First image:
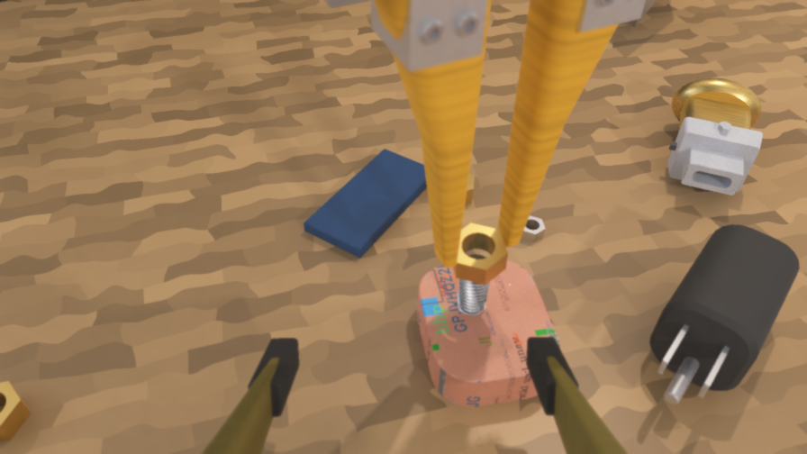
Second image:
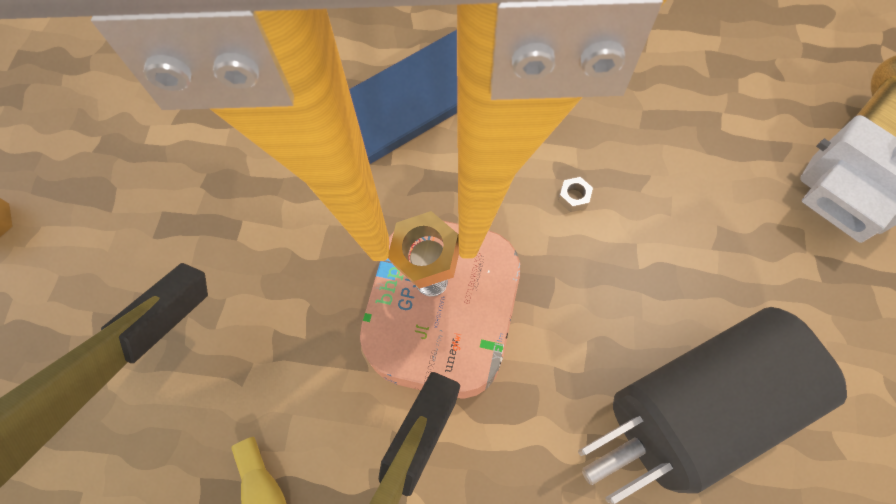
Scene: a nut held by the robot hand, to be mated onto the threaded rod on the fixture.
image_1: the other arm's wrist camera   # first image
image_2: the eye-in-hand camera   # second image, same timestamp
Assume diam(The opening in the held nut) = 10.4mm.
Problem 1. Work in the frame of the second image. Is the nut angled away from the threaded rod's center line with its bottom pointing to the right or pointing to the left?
right

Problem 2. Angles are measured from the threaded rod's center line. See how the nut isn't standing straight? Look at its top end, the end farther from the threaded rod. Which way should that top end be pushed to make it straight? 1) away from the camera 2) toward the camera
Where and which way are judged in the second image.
1

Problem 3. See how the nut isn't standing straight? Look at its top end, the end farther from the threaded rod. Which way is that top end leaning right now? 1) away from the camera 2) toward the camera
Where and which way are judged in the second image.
2
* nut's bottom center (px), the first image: (477,262)
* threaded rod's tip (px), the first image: (476,264)
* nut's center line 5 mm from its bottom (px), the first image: (477,252)
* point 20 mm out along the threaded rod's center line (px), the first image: (483,218)
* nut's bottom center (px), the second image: (427,255)
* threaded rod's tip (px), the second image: (428,256)
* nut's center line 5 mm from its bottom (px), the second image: (424,249)
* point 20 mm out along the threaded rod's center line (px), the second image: (423,225)
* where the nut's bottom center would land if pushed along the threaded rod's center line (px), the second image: (428,256)
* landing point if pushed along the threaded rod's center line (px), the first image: (476,264)
